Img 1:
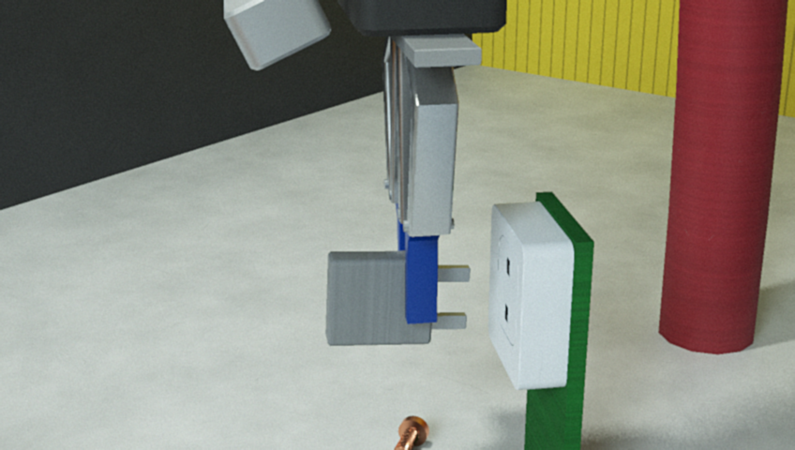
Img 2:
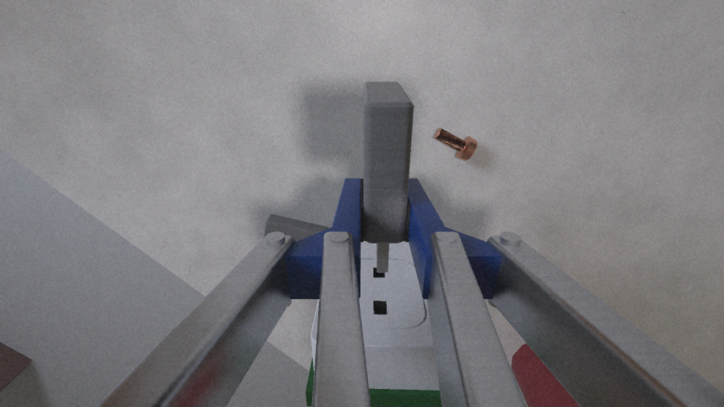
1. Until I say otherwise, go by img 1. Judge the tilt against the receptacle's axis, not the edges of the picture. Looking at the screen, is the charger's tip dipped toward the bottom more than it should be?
Yes
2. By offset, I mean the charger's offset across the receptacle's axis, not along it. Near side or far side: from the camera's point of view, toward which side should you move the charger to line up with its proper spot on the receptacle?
Near side
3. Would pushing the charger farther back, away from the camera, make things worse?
Yes
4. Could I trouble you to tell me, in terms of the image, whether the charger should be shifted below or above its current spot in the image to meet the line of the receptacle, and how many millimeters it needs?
Above, 1.9 mm
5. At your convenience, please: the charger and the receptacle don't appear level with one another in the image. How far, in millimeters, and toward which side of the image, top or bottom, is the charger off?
Toward the bottom, 1.9 mm
